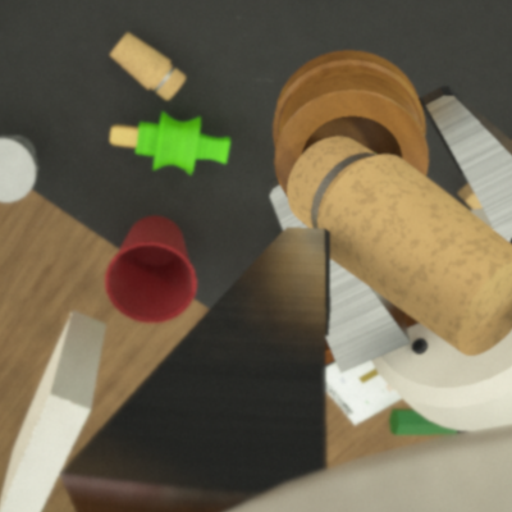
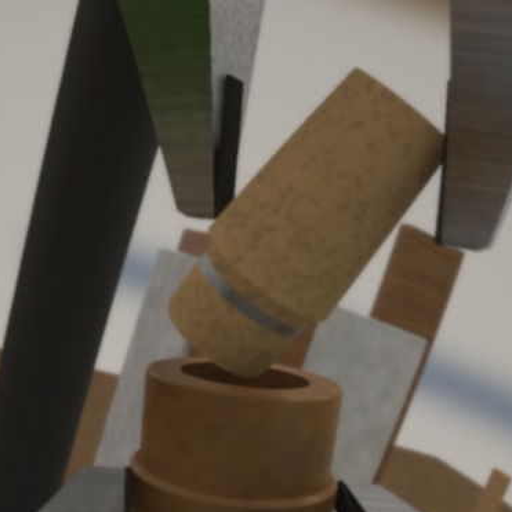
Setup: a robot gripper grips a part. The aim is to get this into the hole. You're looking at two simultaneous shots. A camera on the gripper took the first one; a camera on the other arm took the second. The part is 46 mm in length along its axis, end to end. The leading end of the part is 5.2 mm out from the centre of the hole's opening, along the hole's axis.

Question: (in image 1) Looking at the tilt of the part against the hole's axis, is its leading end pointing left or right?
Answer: left
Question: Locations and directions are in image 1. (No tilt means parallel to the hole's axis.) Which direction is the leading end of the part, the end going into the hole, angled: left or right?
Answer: left
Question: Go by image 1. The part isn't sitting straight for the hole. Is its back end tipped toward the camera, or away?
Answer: Away
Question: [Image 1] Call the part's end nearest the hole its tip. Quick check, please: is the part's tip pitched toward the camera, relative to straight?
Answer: Yes
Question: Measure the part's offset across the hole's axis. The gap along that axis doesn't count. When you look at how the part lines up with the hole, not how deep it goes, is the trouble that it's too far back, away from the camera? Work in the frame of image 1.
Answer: Yes
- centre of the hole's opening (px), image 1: (351, 163)
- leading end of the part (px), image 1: (326, 179)
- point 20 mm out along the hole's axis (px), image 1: (355, 213)
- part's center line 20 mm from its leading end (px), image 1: (391, 227)
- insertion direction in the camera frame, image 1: [0.01, -0.58, 0.81]
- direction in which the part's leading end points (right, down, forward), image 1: [-0.56, -0.51, 0.66]
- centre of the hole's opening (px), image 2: (245, 374)
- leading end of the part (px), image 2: (215, 337)
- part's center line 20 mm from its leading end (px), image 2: (294, 240)
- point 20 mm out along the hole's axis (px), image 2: (258, 247)
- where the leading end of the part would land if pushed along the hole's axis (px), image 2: (212, 369)
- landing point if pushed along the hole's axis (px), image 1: (326, 167)
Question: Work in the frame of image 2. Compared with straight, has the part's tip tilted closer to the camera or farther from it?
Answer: Farther from the camera.
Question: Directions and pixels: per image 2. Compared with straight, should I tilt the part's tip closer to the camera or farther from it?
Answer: Closer to the camera.
